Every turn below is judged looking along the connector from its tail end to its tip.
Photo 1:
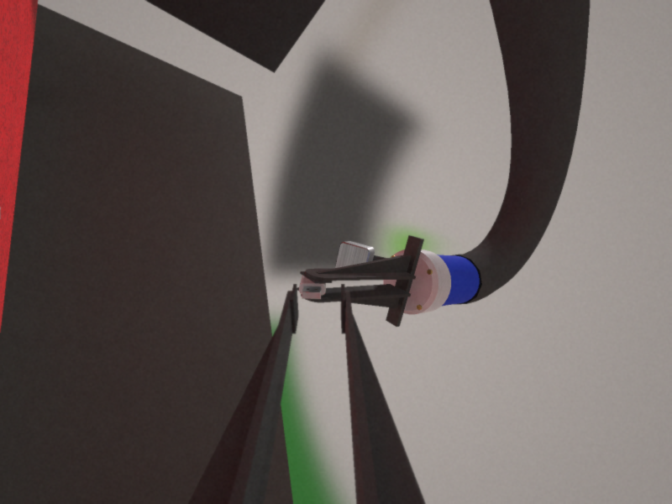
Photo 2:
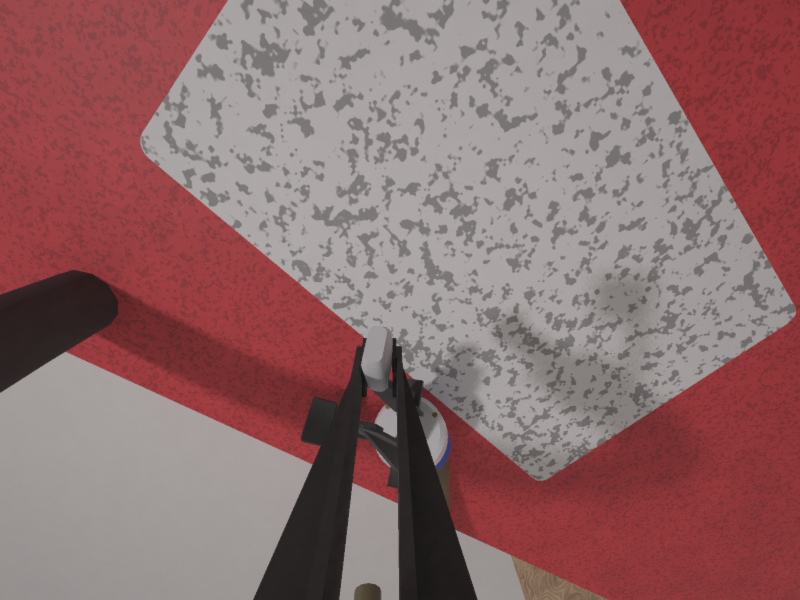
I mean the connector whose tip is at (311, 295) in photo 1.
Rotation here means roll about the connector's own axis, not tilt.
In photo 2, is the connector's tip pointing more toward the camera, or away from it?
Away
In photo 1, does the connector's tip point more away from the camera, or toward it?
Toward
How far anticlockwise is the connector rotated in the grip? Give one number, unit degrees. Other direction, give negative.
-10
